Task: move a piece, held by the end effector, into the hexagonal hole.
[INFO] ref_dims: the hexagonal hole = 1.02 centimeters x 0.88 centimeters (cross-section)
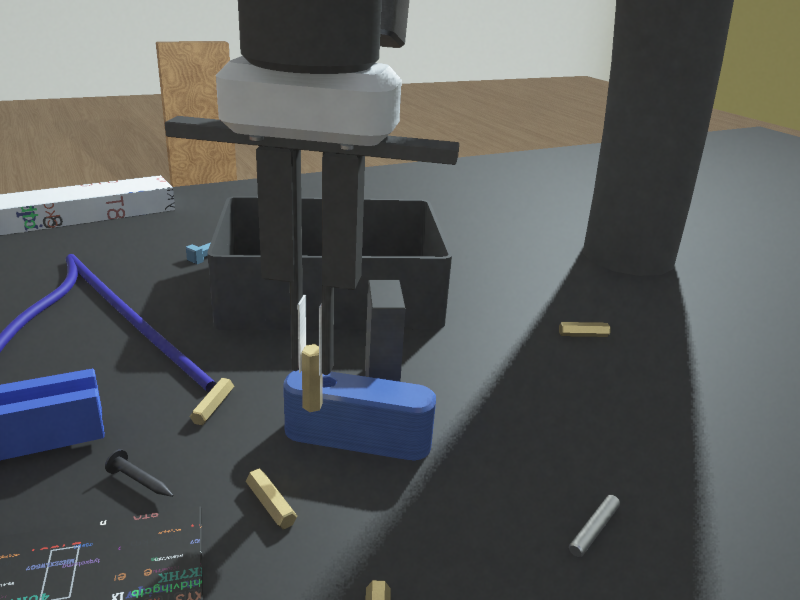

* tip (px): (312, 406)
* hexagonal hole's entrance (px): (326, 381)
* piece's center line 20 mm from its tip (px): (312, 373)
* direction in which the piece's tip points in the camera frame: [-0.06, 0.86, 0.51]
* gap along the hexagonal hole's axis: 1.7 mm
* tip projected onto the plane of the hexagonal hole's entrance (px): (312, 409)
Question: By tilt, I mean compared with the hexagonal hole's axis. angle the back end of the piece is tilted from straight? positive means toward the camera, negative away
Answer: +3°
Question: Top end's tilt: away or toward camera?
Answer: toward
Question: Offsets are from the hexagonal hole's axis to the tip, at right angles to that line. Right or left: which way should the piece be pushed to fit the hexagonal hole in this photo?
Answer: It should be pushed to the right.
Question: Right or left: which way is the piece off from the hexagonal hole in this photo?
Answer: It's off to the left.
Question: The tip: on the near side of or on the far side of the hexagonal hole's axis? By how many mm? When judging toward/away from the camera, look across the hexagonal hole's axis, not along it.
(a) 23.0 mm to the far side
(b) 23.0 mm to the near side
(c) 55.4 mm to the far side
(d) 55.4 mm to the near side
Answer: b
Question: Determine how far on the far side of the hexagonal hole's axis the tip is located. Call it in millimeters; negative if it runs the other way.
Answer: -23.0
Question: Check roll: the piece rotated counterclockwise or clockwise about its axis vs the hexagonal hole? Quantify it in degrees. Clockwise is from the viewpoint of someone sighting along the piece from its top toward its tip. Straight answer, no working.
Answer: 1 degree counterclockwise
